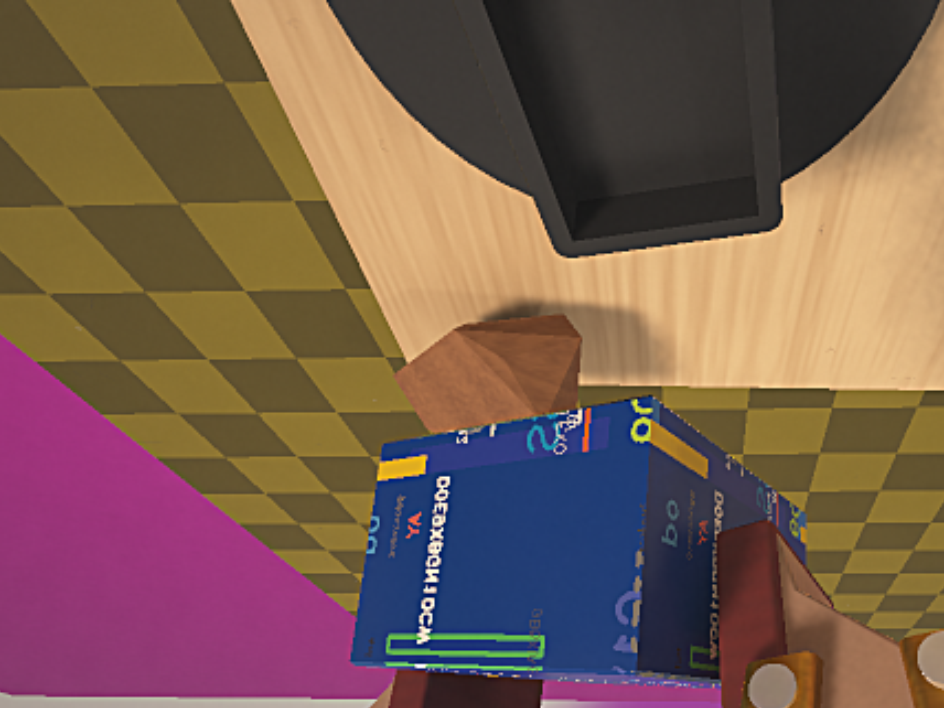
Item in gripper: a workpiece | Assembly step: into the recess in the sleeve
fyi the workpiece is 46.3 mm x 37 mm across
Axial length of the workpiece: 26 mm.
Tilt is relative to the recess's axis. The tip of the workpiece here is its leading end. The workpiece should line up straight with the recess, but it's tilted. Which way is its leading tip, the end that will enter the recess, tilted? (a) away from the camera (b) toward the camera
b

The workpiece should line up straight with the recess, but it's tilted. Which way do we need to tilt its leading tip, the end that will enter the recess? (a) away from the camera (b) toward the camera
a
